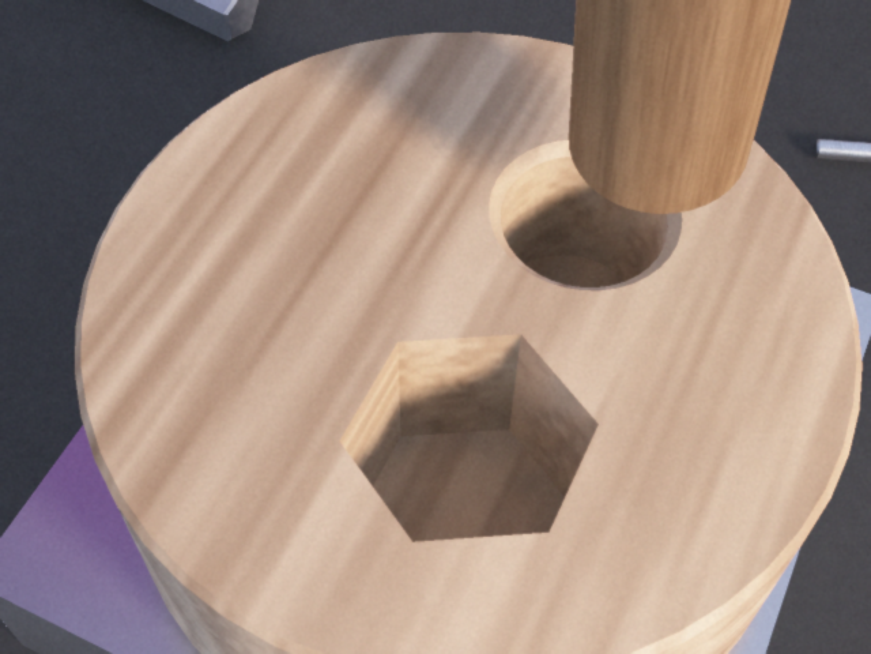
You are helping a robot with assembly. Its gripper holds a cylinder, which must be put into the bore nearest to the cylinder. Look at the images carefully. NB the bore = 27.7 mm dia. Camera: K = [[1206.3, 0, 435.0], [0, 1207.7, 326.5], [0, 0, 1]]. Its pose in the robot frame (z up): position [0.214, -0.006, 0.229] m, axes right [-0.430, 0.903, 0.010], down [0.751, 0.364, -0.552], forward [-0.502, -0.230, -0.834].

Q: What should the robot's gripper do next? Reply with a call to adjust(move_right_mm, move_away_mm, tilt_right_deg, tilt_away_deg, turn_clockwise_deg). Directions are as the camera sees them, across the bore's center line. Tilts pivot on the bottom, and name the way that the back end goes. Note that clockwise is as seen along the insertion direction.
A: adjust(-8.9, -2.5, 3, 5, 0)
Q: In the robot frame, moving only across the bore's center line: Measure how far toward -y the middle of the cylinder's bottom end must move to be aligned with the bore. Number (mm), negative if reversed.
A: +8
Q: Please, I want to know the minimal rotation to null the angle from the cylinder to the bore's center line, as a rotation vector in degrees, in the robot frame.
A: [-2, -5, 0]
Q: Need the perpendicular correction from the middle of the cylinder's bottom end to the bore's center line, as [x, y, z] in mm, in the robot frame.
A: [4.3, -8.2, 0.0]
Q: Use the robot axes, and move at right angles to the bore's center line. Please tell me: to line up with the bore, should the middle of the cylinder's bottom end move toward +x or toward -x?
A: +x
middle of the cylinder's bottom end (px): (658, 139)
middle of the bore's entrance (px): (585, 211)
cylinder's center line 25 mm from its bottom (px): (677, 23)
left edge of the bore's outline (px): (503, 195)
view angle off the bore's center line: 40°
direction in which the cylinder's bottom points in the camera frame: [0.06, 0.49, 0.87]
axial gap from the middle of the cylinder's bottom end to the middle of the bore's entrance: 17 mm
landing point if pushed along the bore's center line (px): (641, 210)
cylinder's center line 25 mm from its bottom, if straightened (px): (688, 13)
